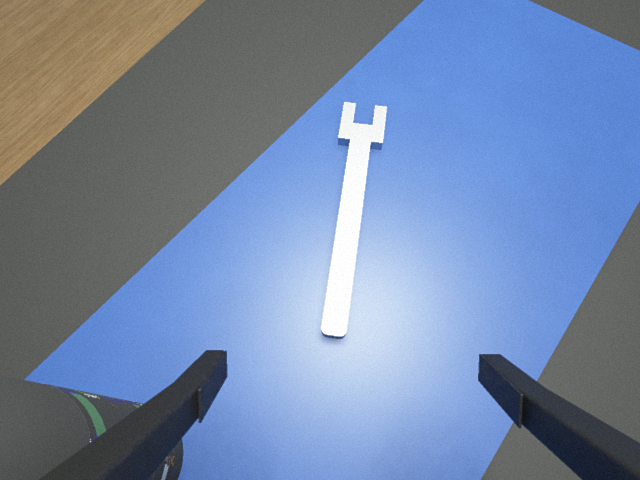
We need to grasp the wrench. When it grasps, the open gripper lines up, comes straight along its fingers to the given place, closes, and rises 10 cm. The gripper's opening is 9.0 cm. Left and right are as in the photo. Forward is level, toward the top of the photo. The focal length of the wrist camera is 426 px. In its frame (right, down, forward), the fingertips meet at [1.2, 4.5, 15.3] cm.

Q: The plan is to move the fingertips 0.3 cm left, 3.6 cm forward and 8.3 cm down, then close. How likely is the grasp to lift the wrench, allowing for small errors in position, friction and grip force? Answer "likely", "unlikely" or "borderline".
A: borderline
